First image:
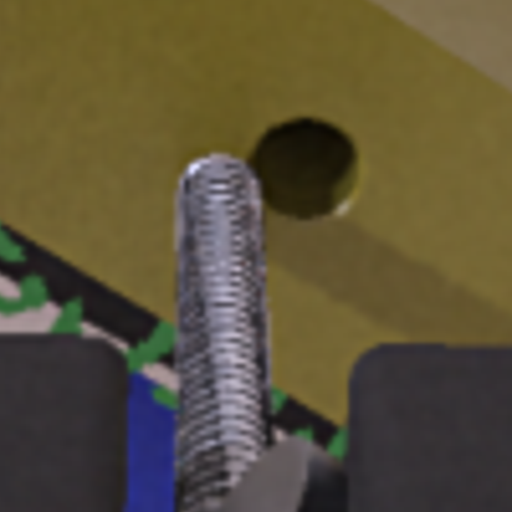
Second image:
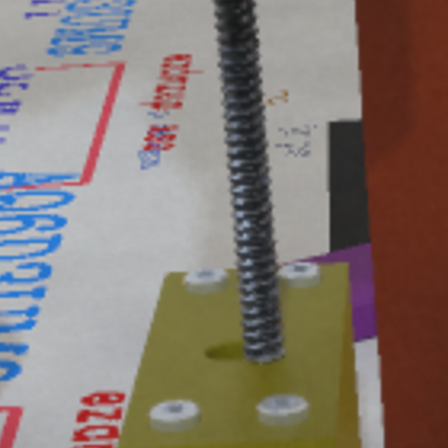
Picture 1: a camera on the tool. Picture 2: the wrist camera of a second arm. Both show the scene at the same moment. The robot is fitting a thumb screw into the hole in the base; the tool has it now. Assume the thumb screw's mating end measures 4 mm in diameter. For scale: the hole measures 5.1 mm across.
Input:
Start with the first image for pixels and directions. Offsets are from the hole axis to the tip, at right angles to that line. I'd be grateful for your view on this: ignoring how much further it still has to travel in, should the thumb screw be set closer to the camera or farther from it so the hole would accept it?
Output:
closer
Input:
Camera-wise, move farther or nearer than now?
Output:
Nearer
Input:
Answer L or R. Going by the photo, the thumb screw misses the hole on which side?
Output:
L
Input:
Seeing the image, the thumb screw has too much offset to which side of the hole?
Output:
The left
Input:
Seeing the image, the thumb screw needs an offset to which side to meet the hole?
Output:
The right
